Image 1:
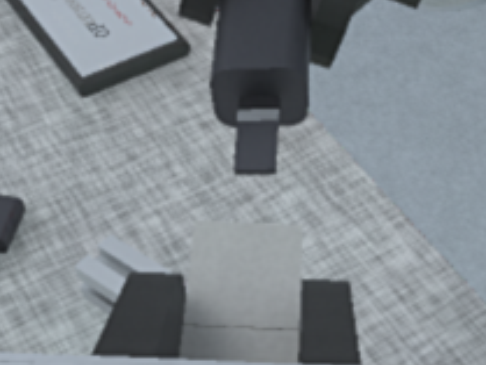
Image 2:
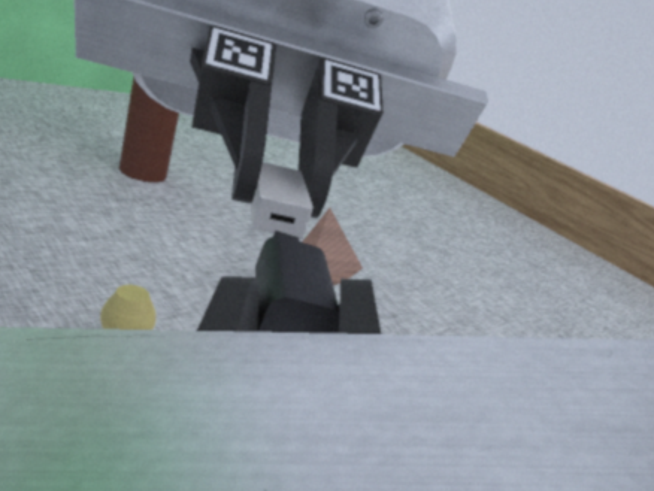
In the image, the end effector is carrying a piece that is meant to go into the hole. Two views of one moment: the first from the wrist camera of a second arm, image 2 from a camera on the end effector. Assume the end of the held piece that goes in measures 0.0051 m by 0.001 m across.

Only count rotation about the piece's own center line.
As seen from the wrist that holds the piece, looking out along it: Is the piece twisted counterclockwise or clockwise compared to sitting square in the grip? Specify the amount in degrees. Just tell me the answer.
Clockwise, 20 degrees
